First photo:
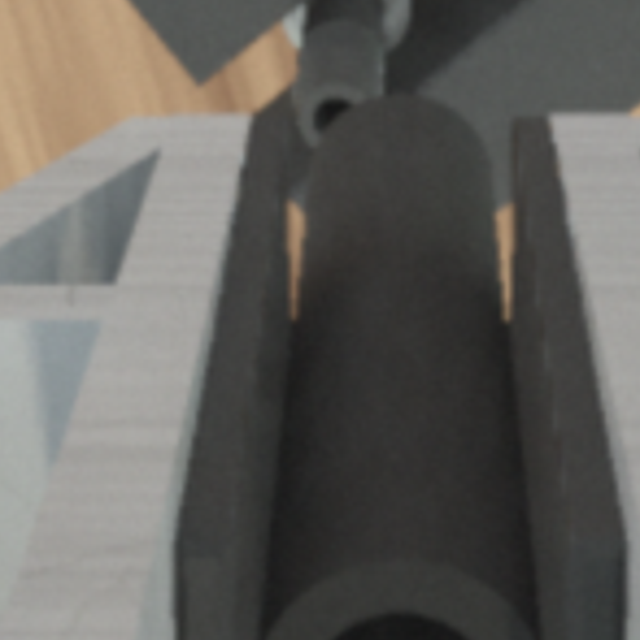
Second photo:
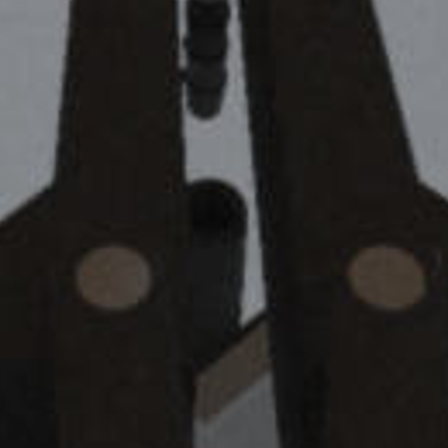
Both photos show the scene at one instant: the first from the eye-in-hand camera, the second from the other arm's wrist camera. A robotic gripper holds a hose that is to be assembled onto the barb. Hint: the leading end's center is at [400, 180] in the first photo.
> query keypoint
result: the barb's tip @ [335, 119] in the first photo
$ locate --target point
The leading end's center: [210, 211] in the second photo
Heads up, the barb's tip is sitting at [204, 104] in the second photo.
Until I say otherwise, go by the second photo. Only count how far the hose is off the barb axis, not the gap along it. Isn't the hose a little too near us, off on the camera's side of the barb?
Yes
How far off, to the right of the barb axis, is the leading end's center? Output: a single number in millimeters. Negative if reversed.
1
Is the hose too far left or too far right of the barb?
right
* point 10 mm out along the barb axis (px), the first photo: [330, 189]
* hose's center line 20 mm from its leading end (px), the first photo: [400, 370]
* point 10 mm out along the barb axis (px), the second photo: [202, 164]
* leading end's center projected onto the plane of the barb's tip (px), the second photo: [213, 134]
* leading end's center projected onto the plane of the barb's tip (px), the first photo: [400, 90]
